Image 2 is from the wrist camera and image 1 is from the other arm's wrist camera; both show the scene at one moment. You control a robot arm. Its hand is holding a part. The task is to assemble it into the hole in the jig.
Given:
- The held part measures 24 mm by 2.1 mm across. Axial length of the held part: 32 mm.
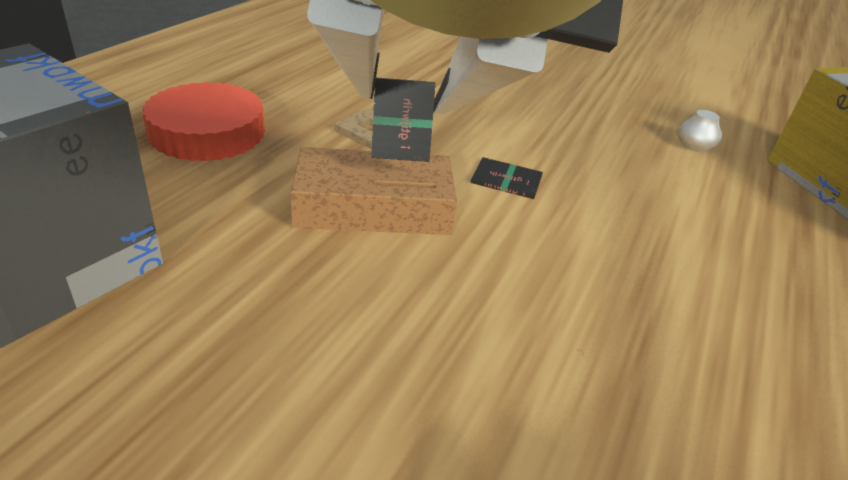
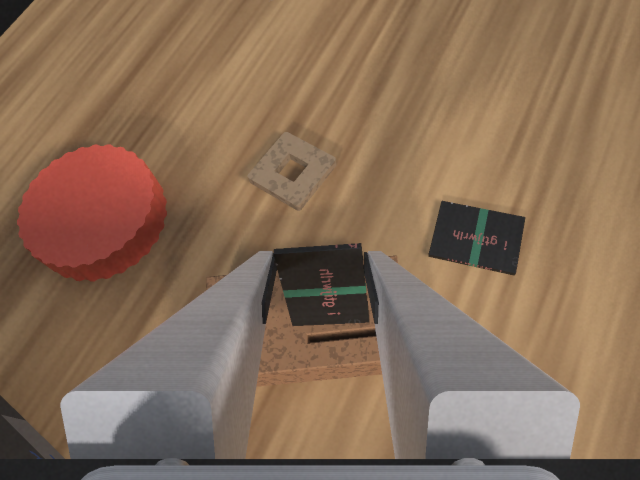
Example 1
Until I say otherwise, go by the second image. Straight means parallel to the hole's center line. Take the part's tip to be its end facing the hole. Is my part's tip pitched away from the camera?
No.

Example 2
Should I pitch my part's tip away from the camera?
Yes.

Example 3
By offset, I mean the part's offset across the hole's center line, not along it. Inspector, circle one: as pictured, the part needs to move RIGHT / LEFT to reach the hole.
Right

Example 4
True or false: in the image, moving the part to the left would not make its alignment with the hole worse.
False

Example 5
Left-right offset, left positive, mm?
3.0 mm

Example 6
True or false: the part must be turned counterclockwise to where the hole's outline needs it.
True

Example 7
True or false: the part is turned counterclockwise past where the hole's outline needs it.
False

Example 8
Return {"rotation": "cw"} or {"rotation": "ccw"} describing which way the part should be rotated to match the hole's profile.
{"rotation": "ccw"}

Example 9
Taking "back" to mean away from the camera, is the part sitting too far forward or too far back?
too far back

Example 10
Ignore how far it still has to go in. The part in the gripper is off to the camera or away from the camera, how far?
Away from the camera, 1.7 mm.

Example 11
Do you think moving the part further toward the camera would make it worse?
No
